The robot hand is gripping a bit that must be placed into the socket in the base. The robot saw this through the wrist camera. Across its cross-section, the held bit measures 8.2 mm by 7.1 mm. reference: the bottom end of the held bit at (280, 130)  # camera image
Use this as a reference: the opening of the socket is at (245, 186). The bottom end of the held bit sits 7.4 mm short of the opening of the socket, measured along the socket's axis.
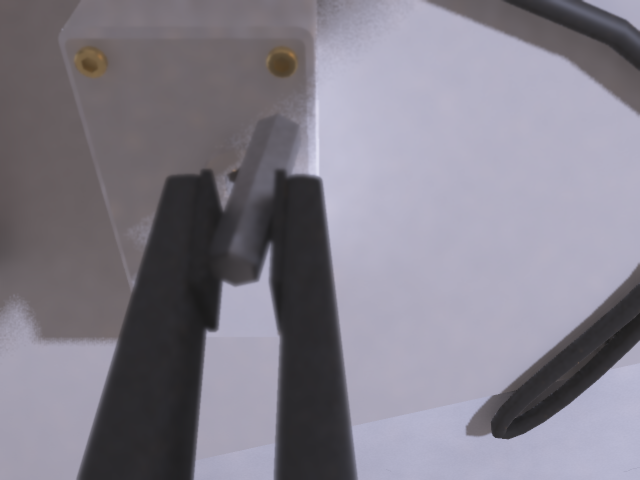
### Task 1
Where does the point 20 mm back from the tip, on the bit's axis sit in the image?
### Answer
(250, 217)
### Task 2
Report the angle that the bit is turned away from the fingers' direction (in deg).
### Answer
14
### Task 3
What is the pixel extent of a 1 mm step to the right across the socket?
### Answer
5.2
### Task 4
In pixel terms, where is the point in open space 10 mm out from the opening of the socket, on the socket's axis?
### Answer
(240, 220)
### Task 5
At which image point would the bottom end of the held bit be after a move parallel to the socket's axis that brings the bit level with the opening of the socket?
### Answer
(282, 106)
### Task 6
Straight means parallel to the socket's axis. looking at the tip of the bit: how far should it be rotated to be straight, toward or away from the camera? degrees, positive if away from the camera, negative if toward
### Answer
+10°
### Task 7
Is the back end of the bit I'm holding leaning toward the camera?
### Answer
No.
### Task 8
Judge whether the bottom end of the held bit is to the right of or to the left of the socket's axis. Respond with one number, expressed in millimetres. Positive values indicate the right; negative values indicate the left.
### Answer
5
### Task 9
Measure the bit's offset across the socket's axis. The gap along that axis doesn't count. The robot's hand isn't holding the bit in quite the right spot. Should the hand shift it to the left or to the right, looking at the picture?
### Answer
It should shift it to the left.
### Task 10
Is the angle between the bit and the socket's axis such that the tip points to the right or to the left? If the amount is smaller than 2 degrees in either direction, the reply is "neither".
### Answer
Right
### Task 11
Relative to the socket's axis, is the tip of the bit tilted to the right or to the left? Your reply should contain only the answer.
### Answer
Right
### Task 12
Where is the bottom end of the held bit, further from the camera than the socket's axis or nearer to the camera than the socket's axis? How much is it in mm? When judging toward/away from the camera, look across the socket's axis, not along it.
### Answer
19 mm nearer
